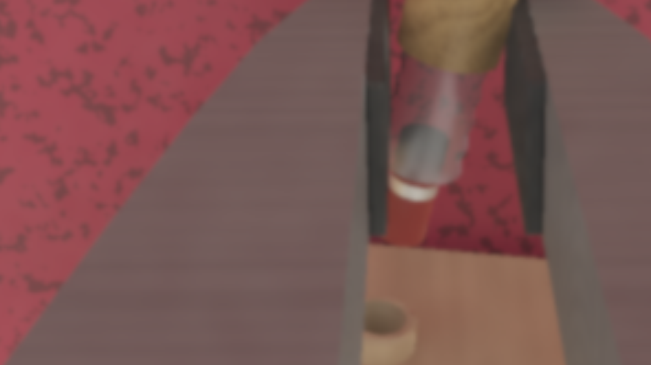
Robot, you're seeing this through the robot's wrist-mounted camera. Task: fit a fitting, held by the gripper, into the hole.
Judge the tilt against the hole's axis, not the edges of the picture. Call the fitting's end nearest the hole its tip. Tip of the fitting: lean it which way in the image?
Right
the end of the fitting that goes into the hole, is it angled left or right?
left
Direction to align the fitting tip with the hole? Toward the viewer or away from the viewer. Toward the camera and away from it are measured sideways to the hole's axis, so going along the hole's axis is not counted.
Toward
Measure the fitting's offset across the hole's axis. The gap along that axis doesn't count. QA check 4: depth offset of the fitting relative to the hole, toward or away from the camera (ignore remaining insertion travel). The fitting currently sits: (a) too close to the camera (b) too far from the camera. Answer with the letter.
b
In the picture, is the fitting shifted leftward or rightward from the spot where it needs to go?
It's shifted rightward.
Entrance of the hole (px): x=379, y=317
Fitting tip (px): x=399, y=233
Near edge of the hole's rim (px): x=377, y=334
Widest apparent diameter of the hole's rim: 55 px
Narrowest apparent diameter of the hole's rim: 34 px
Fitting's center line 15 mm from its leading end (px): x=430, y=116
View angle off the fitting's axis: 58°
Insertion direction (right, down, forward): [-0.10, 0.96, 0.28]
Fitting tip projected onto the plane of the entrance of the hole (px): x=391, y=310
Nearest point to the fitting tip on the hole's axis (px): x=387, y=239
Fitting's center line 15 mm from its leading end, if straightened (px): x=412, y=113
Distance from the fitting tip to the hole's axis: 2 mm
